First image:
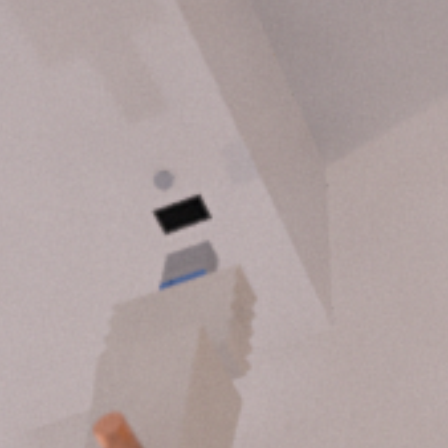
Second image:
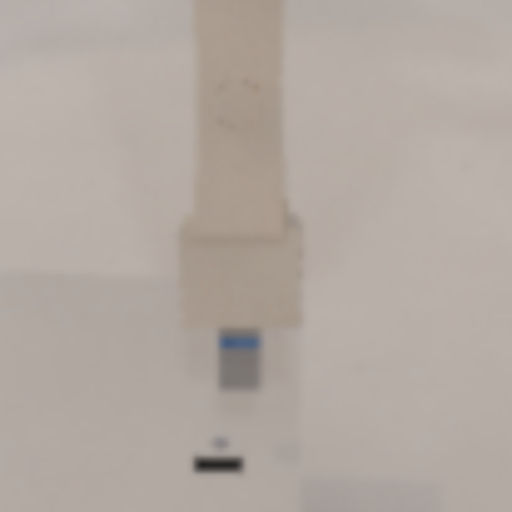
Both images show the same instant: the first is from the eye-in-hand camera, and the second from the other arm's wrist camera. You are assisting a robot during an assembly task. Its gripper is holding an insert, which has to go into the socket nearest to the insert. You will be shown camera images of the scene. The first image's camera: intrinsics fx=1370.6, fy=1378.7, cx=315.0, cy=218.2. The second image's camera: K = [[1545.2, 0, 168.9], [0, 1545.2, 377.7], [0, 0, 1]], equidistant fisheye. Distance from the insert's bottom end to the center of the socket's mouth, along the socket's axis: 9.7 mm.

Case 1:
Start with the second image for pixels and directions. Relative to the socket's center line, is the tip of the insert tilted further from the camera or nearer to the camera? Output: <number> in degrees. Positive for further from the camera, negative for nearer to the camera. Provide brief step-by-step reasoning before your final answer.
If it were straight, the insert would be seen about 62° from end-on
It's seen about 62° from end-on
Its back end leans 62 - 62 = 0°
Final answer: 0

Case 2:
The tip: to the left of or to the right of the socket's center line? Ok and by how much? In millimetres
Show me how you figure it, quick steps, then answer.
Tip at [240, 385], socket at [217, 464]
Gap along the axis ≈ 9.7 mm
Pushed straight in, it lands at [237, 463]
Its miss has a component of 18.9 px to the right
Scale that way ≈ 9.17 px/mm
Offset = 18.9 / 9.17 = 2.1 mm
Final answer: right, 2.1 mm

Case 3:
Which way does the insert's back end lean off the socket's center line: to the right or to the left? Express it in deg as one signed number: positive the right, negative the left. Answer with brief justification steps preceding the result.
Tip at [240, 385]
30 mm back along its center line: [240, 114]
If it were straight, that would be at [251, 115]
The difference has a component of 10.6 px to the left
At about 10.21 px/mm, that's 10.6 / 10.21 = 1.0 mm
Its back end leans asin(1.0 / 30) = 2° that way, so its tip points to the right
Final answer: -2

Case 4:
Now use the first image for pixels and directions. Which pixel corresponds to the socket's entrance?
[182, 214]

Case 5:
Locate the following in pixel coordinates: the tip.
[192, 256]

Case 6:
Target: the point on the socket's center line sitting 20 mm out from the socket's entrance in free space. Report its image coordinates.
[166, 330]

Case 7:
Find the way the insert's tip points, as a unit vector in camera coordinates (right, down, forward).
[0.02, -0.52, 0.85]

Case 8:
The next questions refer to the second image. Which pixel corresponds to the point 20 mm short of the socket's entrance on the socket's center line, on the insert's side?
[223, 298]

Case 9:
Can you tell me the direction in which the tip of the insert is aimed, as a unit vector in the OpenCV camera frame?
[0.02, 0.89, 0.46]

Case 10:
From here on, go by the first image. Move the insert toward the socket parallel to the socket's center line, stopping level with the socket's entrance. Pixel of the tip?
[198, 204]

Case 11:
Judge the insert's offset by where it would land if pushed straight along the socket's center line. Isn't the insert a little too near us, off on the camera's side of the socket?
Yes

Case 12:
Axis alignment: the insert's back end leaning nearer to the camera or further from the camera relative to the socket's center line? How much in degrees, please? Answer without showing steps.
further, 1°
